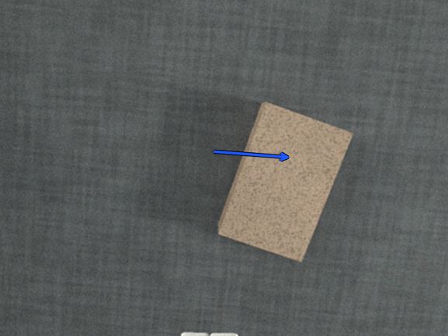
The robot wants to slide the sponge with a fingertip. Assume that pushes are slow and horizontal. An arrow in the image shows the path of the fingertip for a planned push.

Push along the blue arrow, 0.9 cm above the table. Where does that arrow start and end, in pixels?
From [214, 151] to [287, 157]

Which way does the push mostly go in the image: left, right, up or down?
right

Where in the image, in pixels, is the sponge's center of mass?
[281, 181]

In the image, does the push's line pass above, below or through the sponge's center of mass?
Above it

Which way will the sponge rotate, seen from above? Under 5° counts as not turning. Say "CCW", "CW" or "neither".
CW
